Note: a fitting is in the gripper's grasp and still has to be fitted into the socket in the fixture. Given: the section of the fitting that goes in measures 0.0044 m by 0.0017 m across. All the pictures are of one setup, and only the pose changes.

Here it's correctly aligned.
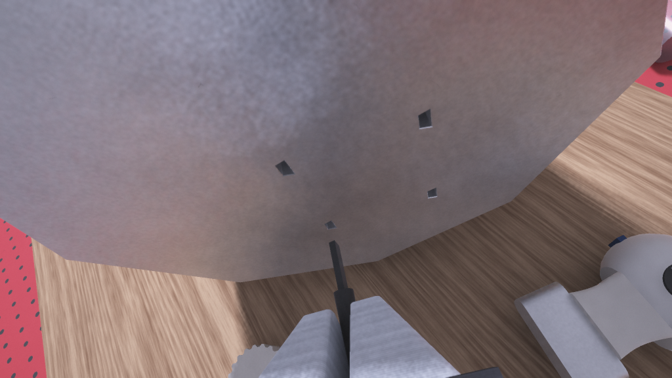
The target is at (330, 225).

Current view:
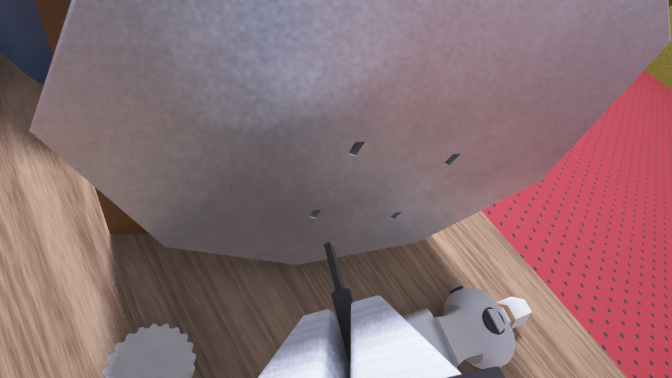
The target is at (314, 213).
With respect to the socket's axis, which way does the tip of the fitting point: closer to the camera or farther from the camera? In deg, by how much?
Farther, 1 degree
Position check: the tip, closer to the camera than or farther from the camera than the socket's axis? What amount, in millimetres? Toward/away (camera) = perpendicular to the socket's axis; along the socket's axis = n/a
Closer, 5 mm
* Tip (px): (328, 245)
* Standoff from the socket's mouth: 13 mm

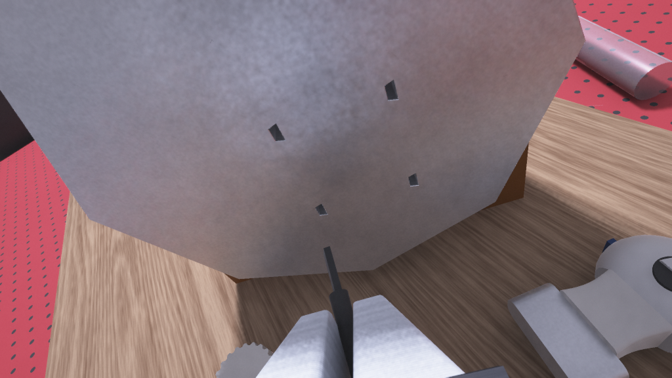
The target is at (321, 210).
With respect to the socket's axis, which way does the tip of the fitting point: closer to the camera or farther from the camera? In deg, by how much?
Closer, 5 degrees
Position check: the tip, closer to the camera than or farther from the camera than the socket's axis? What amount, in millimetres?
Farther, 1 mm
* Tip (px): (326, 250)
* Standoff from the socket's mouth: 14 mm

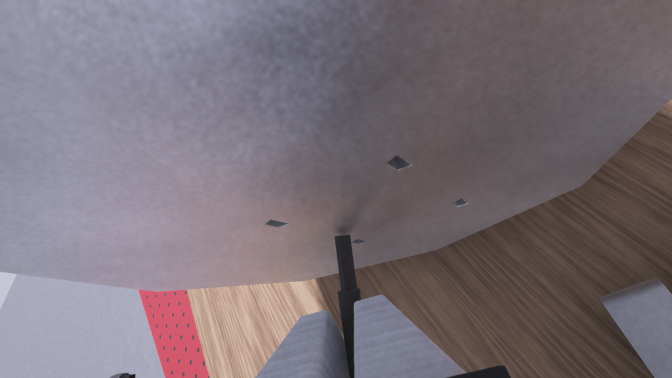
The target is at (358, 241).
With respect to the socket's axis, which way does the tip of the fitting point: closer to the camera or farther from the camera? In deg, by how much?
Closer, 15 degrees
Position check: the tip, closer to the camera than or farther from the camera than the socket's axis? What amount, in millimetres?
Closer, 10 mm
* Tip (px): (341, 235)
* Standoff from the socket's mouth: 1 mm

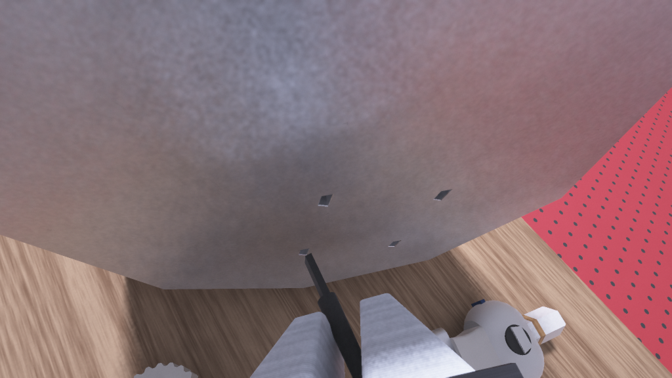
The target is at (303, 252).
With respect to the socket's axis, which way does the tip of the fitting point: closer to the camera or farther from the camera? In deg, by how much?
Farther, 14 degrees
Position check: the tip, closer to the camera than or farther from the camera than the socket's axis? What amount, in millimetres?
Closer, 3 mm
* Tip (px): (307, 258)
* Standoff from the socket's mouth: 3 mm

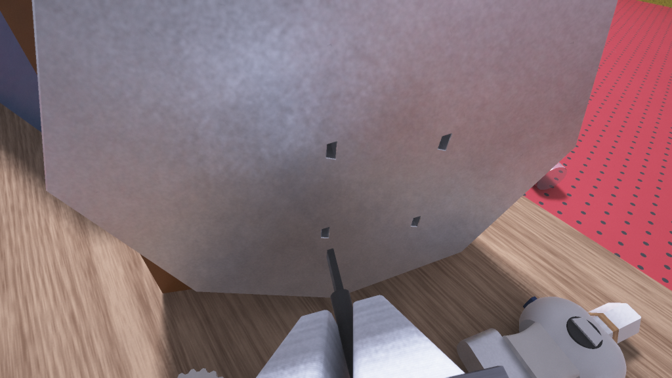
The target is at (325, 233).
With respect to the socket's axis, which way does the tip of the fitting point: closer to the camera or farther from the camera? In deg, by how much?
0 degrees
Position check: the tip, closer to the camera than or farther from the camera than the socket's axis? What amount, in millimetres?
0 mm
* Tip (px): (329, 253)
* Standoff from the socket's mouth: 7 mm

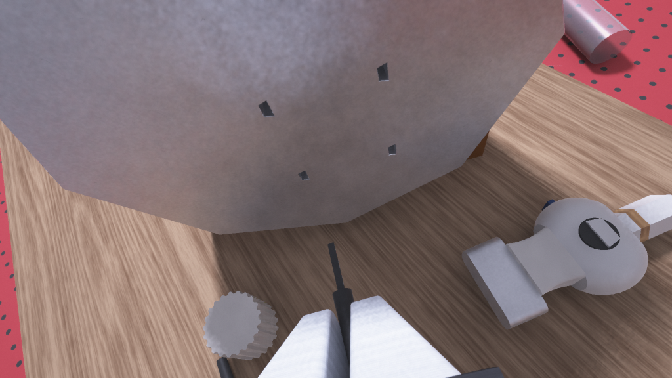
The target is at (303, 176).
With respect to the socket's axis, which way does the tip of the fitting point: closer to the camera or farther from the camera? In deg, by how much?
Farther, 3 degrees
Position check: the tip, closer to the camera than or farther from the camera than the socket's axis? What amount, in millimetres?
Closer, 2 mm
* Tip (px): (331, 246)
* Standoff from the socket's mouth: 26 mm

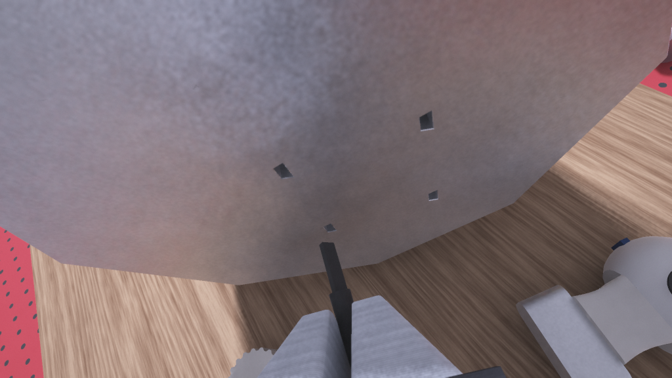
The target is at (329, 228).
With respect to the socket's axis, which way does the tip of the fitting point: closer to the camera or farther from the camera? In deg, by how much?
Closer, 4 degrees
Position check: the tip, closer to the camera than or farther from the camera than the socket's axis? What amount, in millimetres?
Closer, 1 mm
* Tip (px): (325, 243)
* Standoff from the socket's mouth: 4 mm
